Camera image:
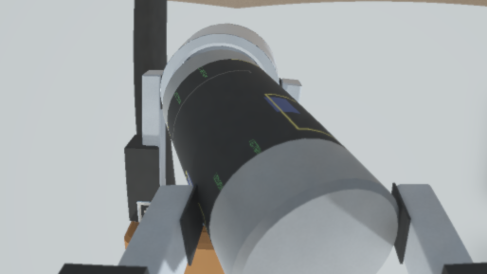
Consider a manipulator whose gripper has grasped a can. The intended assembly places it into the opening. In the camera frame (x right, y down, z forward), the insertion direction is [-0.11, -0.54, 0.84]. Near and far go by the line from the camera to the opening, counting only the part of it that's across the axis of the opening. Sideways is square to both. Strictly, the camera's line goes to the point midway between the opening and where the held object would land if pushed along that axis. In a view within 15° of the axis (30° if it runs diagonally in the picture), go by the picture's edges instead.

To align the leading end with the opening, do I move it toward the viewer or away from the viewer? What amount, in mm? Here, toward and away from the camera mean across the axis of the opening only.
7.0 mm away
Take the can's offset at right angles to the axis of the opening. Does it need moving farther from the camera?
Yes.
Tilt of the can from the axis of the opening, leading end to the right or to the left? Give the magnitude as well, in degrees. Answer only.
20.9 deg left
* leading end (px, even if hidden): (215,100)
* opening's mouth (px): (219,93)
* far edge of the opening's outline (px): (206,134)
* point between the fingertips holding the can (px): (295,204)
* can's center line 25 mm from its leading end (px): (229,121)
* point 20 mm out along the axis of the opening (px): (216,103)
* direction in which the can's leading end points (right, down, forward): [-0.44, -0.58, 0.68]
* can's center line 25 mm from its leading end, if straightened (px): (209,117)
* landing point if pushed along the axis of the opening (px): (221,81)
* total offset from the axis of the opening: 7.1 mm
